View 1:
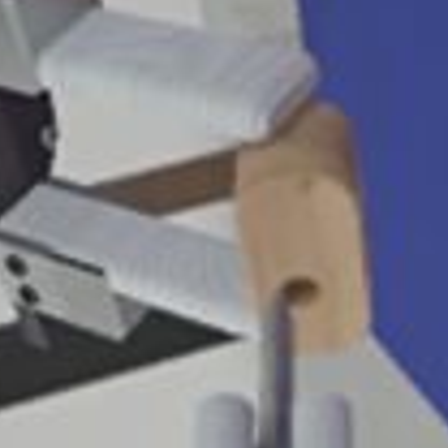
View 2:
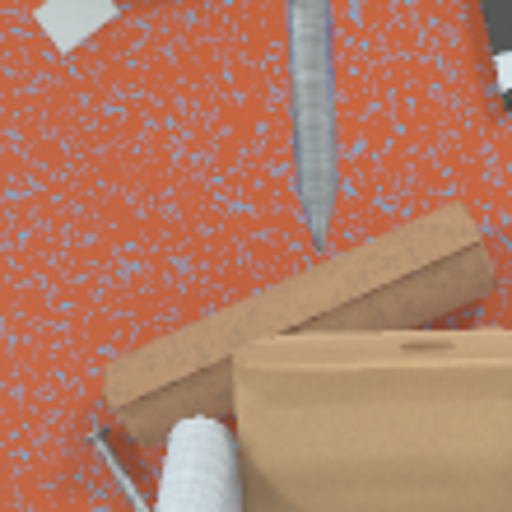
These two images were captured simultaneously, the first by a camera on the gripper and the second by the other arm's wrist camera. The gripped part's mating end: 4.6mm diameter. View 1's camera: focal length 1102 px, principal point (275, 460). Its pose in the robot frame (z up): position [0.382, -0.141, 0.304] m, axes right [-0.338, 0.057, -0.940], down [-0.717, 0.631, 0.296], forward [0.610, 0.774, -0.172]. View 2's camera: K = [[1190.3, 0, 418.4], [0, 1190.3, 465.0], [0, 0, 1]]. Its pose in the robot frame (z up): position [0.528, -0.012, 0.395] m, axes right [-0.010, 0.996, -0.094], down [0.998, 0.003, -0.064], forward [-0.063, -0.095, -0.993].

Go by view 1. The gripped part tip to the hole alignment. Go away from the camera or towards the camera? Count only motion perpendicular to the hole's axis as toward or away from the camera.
away

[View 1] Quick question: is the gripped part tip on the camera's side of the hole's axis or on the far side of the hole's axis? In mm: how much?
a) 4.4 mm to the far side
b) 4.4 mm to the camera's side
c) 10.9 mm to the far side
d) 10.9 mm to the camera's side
d

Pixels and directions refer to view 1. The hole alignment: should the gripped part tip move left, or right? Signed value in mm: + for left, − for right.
-3.2

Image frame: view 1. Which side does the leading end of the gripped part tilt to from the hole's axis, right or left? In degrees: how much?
0.1 degrees right
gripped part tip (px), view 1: (279, 287)
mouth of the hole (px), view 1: (300, 292)
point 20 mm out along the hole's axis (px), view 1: (300, 385)
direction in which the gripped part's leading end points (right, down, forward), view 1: [0.02, -0.78, 0.63]
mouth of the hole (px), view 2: (426, 346)
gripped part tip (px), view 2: (320, 251)
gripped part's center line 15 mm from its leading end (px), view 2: (313, 107)
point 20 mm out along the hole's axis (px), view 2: (422, 163)
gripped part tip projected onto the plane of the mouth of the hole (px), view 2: (325, 351)
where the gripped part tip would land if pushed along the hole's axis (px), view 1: (279, 237)

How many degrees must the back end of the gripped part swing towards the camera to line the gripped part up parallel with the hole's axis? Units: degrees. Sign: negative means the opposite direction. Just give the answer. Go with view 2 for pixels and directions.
-0.1

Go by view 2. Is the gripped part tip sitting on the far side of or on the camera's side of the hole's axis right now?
camera's side
